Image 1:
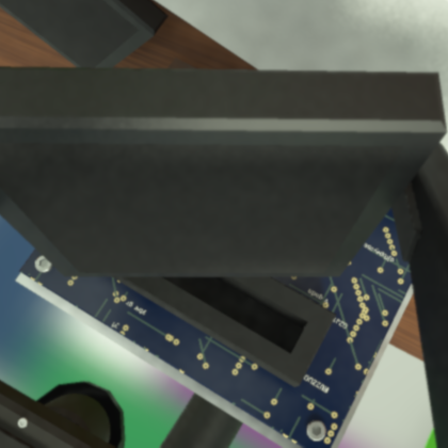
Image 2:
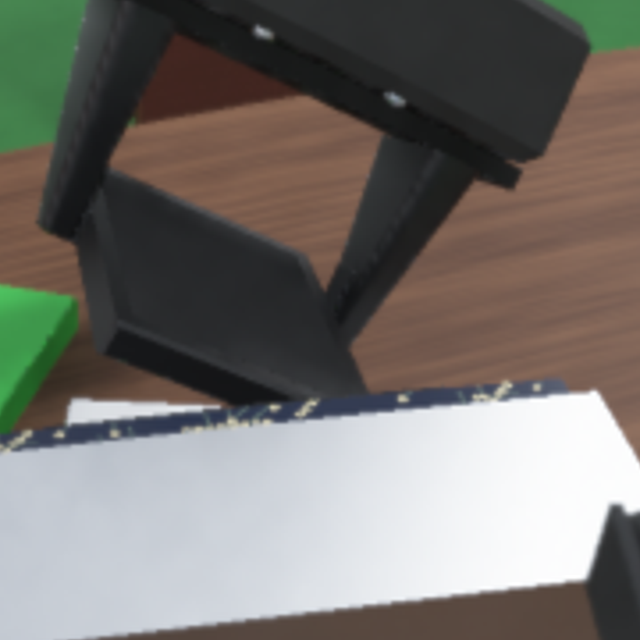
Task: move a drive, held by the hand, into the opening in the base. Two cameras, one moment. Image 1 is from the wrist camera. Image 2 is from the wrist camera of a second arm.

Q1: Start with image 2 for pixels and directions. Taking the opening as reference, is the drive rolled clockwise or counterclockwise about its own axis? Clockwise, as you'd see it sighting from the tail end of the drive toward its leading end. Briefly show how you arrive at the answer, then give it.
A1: Across its leading end, its midline runs from (239, 406) to (255, 382)
Matched to the opening, that would run from (247, 407) to (247, 380)
So it's rolled about 31° counterclockwise
=> counterclockwise
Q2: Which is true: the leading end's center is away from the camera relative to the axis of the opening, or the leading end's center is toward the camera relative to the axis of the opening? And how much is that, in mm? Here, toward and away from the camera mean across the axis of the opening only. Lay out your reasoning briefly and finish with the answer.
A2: Image 2: leading end at (247, 394), opening at (247, 446)
Image 1: leading end at (203, 260), opening at (192, 275)
Let g be the gap along the axis, d the offset away from image 2's camera, and s the offset to the right in image 2
s ≈ 3.0 mm
In image 2 it looks 9.8 mm out along the axis: 0.65 g - 0.76 d + 0.01 s = 9.8
In image 1 it looks 3.6 mm across the axis (right is positive): 0.93 d + 0.37 s = 3.6
Solving: g = 18.2 mm, d = 2.7 mm
=> away, 2.7 mm
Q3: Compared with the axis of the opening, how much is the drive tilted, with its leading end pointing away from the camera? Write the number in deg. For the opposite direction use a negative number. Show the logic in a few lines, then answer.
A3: Leading end at (247, 394)
50 mm back along its center line: (206, 271)
If it were straight, that would be at (204, 262)
The difference has a component of 8.6 px away from the camera
At about 3.73 px/mm, that's 8.6 / 3.73 = 2.3 mm
Its tail end leans asin(2.3 / 50) = 3° that way, so its leading end points toward the camera
=> -3
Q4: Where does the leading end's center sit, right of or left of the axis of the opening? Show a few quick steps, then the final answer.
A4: Leading end at (247, 394), opening at (247, 446)
Gap along the axis ≈ 18.4 mm
Pushed straight in, it lands at (266, 452)
Its miss has a component of 16.2 px right
Scale that way ≈ 5.35 px/mm
Offset = 16.2 / 5.35 = 3.0 mm
=> right
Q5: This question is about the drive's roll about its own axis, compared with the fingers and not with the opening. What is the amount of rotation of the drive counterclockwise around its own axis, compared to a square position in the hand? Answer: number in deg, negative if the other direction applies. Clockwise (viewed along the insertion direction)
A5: 0
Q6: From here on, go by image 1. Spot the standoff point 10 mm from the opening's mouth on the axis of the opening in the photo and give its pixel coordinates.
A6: (189, 266)
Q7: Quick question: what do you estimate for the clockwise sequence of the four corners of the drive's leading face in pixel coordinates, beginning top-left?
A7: (73, 246), (332, 247), (334, 273), (70, 273)
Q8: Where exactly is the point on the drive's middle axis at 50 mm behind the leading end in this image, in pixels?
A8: (193, 179)
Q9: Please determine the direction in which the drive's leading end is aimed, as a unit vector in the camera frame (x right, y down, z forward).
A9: [-0.04, 0.38, 0.93]
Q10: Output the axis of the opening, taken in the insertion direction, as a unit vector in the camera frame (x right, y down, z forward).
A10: [-0.01, 0.35, 0.94]
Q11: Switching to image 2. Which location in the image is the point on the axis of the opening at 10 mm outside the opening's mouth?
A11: (237, 414)
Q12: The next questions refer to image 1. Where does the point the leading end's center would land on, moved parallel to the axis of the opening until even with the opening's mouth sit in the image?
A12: (208, 275)
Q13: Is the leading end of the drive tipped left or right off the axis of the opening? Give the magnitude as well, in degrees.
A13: left, 2°
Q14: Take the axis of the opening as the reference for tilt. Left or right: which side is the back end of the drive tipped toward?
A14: Right
